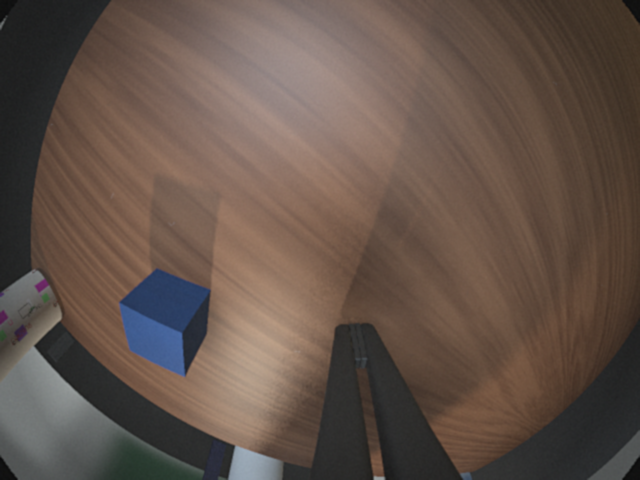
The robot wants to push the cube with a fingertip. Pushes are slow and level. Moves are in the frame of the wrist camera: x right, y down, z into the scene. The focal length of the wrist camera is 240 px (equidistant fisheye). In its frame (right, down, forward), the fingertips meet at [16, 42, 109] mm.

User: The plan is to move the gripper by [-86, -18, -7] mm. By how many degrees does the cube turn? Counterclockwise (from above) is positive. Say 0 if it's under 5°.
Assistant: 52
